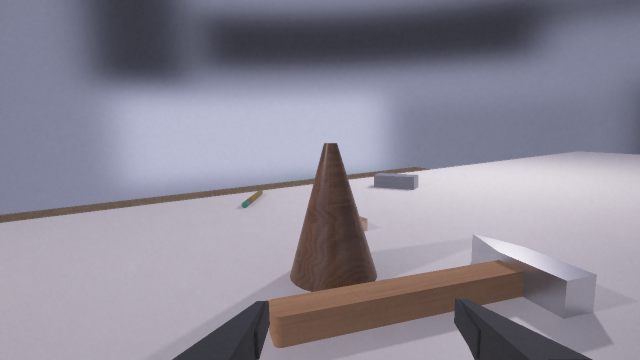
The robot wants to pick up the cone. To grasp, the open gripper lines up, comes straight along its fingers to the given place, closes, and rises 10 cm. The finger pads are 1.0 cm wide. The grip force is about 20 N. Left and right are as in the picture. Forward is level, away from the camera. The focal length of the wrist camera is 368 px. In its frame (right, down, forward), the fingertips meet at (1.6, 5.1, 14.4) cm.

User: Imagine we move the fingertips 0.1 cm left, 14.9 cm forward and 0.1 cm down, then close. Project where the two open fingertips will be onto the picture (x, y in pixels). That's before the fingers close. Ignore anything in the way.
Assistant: (293, 216) and (384, 215)

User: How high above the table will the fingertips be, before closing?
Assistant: 5.0 cm

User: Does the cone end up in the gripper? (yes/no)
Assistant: yes

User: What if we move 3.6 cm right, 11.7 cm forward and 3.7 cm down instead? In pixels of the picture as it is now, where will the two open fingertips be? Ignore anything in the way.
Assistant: (343, 275) and (443, 274)

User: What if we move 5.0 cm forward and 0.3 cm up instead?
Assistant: (281, 258) and (419, 256)

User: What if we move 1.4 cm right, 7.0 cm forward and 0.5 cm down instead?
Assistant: (310, 257) and (434, 256)
